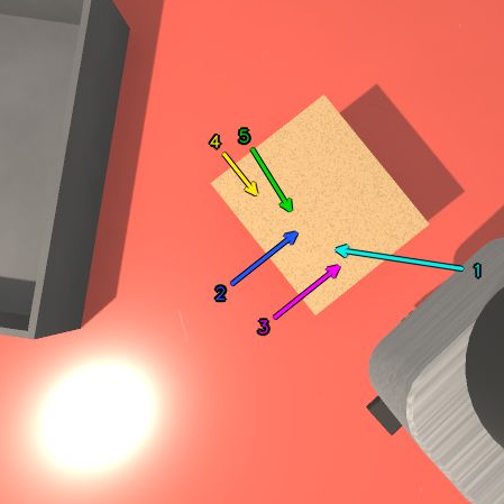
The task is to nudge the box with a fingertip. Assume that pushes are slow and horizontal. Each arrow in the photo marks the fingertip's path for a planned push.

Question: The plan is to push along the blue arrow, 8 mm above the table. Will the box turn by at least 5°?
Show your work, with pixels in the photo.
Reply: The push goes from (232, 283) to (295, 233).
In the photo, it goes mostly right.
The center of mass is at (315, 213). Projected to the push's height, it's at (313, 219).
The push's line passes through the center of mass.
Pushing right, through the center of mass, slides it with almost no turn.
Answer: No
